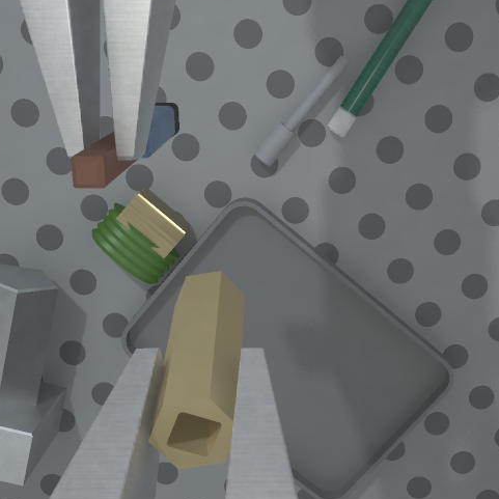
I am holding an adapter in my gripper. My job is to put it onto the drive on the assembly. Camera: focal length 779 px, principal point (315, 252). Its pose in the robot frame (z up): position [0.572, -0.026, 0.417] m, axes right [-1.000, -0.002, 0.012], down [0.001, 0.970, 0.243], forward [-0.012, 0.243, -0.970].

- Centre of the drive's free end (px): (86, 173)
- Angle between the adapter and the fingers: 19.4 deg

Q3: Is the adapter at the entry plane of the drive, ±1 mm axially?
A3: No

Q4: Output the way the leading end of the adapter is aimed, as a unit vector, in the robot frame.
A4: [0.06, -0.19, -0.98]
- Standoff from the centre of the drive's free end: 3.9 mm
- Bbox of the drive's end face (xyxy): [72, 159, 101, 186]

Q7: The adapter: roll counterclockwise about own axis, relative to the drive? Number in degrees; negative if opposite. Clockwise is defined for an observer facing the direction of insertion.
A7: -22.1

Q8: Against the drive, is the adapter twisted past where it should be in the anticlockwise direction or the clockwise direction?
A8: clockwise
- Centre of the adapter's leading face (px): (209, 299)

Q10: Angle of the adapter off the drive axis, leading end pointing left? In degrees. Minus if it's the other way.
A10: 3.3

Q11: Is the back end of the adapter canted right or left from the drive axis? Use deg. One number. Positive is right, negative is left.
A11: 3.3

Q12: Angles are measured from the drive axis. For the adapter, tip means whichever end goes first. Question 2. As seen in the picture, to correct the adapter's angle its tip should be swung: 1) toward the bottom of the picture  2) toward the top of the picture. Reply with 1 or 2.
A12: 1

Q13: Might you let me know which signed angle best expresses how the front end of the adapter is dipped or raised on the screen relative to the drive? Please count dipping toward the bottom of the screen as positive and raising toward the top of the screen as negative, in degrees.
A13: -8.1°
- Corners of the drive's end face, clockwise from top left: (72, 159), (99, 160), (101, 186), (74, 186)
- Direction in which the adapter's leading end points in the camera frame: [-0.07, -0.42, 0.90]

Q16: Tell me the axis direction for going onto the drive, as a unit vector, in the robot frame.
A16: [0.00, -0.05, -1.00]
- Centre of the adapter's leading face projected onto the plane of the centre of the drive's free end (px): (212, 292)

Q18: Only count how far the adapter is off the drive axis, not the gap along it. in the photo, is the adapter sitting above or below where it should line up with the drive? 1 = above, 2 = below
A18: 2

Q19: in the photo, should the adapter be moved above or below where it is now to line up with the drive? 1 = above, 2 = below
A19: 1
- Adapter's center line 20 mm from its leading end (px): (203, 353)

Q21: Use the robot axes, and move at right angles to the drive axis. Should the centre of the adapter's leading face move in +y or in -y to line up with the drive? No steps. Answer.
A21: -y
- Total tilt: 8.7 deg
